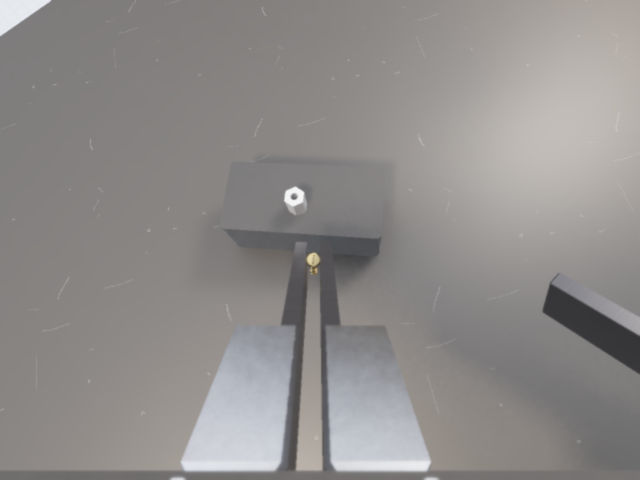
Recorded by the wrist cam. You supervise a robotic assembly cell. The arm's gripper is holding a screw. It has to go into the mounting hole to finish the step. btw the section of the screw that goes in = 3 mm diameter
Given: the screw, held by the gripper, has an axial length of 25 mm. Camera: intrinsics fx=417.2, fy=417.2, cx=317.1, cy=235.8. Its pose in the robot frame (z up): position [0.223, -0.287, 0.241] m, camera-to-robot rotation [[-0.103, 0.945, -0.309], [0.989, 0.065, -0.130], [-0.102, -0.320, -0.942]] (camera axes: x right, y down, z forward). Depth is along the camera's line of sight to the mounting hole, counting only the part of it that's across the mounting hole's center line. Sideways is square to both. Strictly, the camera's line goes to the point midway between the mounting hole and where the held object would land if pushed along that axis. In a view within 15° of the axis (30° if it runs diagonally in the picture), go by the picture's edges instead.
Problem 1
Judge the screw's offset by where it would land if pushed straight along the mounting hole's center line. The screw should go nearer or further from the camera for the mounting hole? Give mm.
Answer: Further, 41.2 mm.
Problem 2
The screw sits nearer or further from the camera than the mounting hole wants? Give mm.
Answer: Nearer, 41.2 mm.
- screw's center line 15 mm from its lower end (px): (313, 265)
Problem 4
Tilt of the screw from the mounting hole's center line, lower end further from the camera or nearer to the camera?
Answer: further
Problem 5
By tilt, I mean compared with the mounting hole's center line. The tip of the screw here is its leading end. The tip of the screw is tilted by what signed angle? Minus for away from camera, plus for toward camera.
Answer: -4°
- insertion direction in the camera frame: [0.10, 0.32, 0.94]
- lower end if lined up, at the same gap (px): (293, 195)
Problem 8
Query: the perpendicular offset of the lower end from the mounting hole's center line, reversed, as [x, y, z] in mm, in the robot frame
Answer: [-38.9, -14.5, 0.0]
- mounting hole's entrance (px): (294, 196)
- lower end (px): (313, 272)
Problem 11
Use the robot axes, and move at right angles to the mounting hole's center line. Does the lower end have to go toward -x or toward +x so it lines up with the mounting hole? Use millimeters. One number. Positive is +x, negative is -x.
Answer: -38.9
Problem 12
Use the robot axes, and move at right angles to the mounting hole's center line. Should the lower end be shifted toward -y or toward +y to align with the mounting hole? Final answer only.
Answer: -y
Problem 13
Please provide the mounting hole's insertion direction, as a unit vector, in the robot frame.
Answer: [0.00, 0.00, -1.00]
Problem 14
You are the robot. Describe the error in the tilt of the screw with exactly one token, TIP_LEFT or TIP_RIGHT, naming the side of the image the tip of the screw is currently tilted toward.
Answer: TIP_LEFT
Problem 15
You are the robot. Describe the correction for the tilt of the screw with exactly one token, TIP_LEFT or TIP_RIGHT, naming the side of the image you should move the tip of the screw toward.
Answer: TIP_RIGHT
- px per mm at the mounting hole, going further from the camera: 1.8
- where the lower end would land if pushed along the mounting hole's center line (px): (314, 272)
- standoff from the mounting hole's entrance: 1.3 mm
